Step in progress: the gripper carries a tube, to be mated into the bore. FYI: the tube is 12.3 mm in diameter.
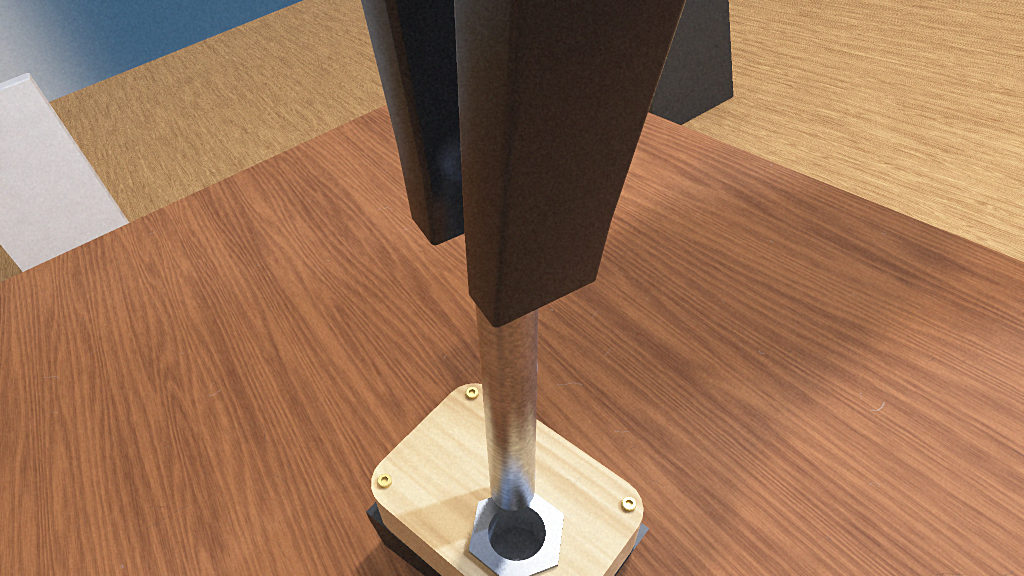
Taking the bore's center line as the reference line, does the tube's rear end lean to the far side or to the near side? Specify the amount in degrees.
far side, 1 degree
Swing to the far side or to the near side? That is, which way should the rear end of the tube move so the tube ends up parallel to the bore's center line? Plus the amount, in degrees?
near side, 1 degree
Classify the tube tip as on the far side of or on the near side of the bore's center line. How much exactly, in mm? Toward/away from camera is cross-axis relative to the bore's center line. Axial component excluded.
far side, 10.0 mm
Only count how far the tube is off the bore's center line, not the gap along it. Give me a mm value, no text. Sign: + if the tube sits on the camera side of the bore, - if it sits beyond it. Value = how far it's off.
-10.0
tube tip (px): [512, 489]
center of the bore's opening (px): [516, 532]
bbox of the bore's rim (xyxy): [488, 504, 545, 560]
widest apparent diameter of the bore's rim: 58 px
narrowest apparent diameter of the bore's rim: 56 px
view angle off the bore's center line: 22 degrees
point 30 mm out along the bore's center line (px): [516, 481]
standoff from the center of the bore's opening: 4.8 mm
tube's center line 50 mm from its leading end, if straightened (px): [511, 389]
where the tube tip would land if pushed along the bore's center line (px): [512, 497]
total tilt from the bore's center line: 1 degree
